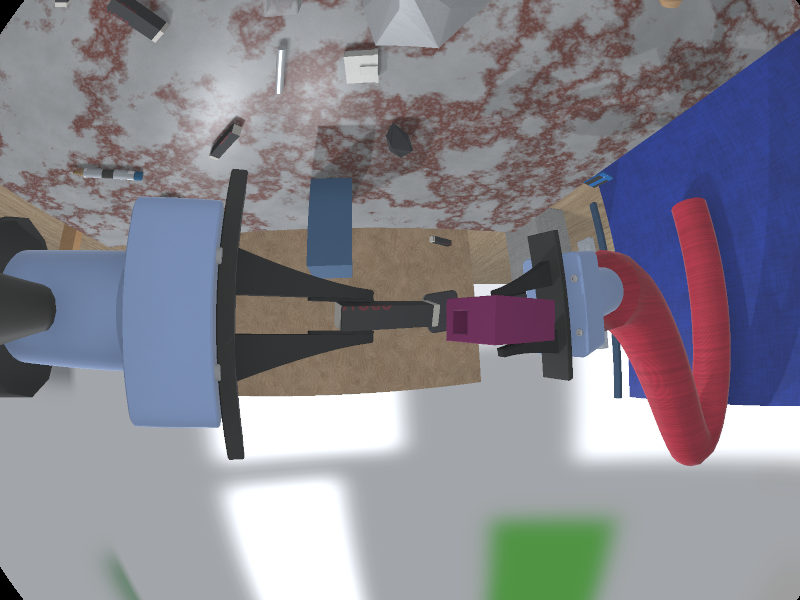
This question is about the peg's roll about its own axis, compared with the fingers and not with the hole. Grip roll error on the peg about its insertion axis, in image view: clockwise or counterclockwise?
clockwise
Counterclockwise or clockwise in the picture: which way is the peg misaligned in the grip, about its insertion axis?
clockwise
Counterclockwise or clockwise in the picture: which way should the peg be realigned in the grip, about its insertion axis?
counterclockwise
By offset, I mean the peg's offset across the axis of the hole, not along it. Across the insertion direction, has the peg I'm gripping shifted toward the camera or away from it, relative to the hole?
It has shifted toward the camera.
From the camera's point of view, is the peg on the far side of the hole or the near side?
The near side
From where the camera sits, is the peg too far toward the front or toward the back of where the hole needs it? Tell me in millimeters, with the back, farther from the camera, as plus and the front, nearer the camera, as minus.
-1.2 mm
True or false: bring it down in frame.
True
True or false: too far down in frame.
False
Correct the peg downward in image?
Yes
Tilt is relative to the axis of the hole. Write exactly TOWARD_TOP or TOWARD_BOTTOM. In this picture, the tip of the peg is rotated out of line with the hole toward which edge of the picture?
TOWARD_TOP
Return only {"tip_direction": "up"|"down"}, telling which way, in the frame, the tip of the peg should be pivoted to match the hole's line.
{"tip_direction": "down"}
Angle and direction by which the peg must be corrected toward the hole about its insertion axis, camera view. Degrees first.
13° counterclockwise
